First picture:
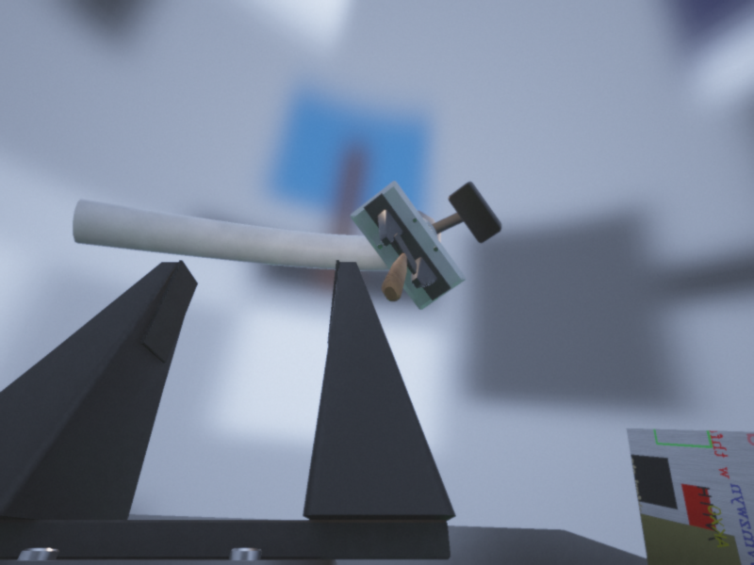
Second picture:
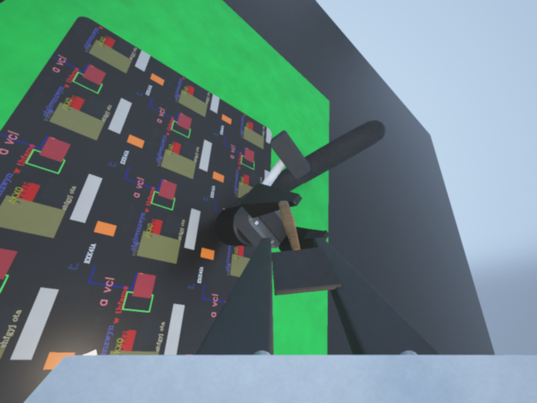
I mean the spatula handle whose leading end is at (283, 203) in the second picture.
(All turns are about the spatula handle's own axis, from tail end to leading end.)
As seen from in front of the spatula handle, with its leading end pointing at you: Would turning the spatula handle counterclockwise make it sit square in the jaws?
yes
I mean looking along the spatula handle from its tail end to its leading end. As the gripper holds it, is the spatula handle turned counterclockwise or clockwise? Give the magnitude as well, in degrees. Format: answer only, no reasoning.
6 degrees counterclockwise
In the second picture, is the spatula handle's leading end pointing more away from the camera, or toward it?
away
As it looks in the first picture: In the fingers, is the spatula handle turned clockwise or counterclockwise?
clockwise
